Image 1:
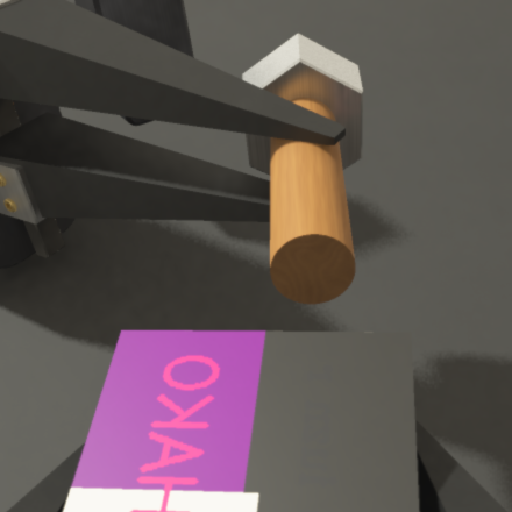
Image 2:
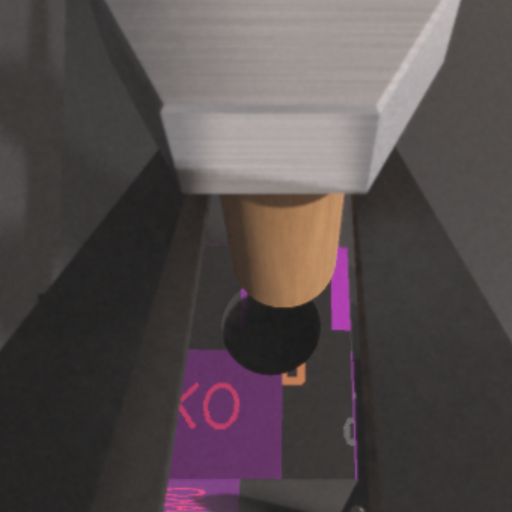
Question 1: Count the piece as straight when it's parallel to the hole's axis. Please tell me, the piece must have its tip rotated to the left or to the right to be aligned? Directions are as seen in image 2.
To the left.
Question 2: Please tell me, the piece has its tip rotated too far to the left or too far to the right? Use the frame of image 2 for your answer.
Too far to the right.
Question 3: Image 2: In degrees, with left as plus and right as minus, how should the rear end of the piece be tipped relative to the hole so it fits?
-3°
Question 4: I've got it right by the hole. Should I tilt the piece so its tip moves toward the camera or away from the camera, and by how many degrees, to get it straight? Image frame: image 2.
Tip toward the camera, 6°
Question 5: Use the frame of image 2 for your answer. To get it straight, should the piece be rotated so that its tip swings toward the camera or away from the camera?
Toward the camera
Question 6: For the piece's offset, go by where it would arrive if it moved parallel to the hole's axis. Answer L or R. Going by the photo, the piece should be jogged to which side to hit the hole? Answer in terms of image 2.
L
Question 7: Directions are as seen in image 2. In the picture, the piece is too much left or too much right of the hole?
Too much right
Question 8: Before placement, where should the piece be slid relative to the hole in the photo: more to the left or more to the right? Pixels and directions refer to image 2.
It should be slid more to the left.
